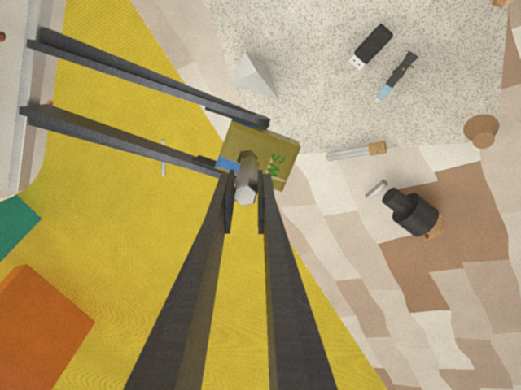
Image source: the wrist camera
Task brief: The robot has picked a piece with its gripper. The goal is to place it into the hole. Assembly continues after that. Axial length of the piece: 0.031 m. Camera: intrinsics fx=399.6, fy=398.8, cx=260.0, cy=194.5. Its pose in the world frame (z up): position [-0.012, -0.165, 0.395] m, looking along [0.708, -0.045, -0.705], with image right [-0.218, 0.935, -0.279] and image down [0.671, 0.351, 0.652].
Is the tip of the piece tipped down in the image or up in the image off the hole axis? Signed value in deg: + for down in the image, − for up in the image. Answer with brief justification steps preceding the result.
Tip at [249, 165]
30 mm back along its center line: [245, 194]
If it were straight, that would be at [248, 187]
The difference has a component of 7.5 px down in the image
At about 2.57 px/mm, that's 7.5 / 2.57 = 2.9 mm
Its tail end leans asin(2.9 / 30) = 6° that way, so its tip points up in the image
So: -6

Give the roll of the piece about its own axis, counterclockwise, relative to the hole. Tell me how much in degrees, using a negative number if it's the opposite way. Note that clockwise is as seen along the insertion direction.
6

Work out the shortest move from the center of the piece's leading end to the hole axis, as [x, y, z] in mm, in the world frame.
[1.3, -0.7, 0.8]

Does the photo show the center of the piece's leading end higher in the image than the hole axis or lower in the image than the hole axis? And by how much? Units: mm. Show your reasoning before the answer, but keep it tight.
Tip at [249, 165], hole at [247, 159]
Gap along the axis ≈ 15.3 mm
Pushed straight in, it lands at [249, 156]
Its miss has a component of 2.6 px up in the image
Scale that way ≈ 2.05 px/mm
Offset = 2.6 / 2.05 = 1.3 mm
So: 1.3 mm higher

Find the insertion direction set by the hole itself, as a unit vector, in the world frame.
[0.44, -0.17, -0.88]

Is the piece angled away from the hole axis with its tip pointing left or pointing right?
right

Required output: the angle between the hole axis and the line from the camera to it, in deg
15

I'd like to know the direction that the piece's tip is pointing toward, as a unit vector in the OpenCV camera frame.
[0.02, -0.43, 0.90]

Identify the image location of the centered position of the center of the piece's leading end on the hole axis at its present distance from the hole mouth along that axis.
[246, 168]

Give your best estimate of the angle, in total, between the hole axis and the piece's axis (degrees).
6
